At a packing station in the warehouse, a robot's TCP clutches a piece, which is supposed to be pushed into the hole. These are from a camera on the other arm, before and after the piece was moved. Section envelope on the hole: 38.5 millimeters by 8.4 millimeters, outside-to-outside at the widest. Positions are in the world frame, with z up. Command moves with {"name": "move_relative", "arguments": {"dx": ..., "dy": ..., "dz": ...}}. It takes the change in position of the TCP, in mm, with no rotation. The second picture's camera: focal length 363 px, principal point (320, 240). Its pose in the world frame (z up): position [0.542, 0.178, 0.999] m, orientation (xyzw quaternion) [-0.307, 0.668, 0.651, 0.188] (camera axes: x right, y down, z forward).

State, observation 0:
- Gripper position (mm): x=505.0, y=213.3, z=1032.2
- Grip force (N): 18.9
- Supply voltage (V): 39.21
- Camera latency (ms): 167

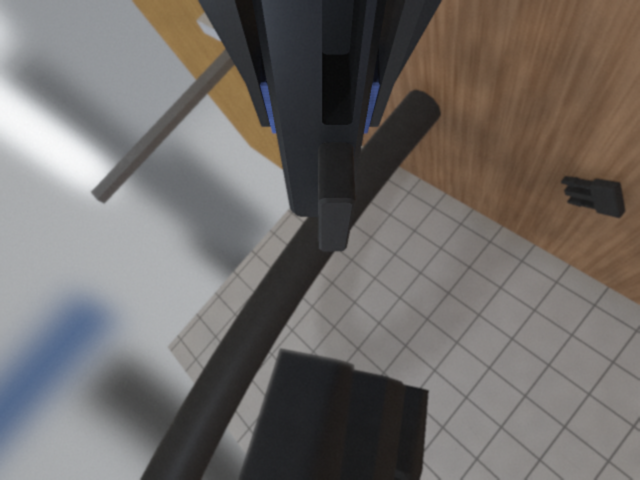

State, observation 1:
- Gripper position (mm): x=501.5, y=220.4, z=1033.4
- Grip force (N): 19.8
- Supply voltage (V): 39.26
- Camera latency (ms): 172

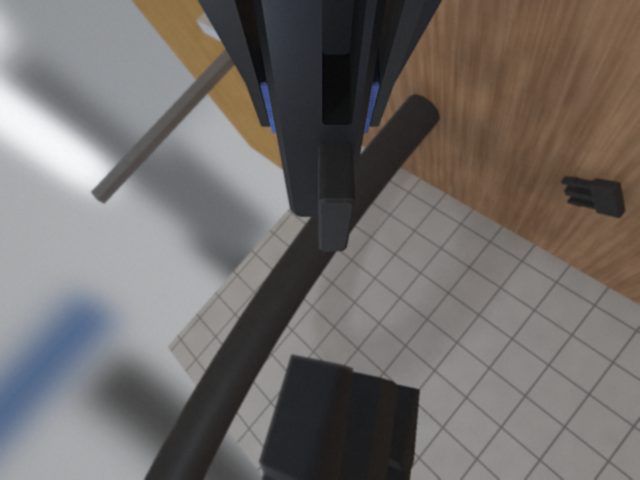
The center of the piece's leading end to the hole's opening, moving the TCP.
{"name": "move_relative", "arguments": {"dx": 37.6, "dy": 28.0, "dz": -45.4}}
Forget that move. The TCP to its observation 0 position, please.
{"name": "move_relative", "arguments": {"dx": 3.5, "dy": -7.1, "dz": -1.2}}
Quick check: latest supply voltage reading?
39.26 V
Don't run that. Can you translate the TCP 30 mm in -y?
{"name": "move_relative", "arguments": {"dx": 0.0, "dy": -30.0, "dz": 0.0}}
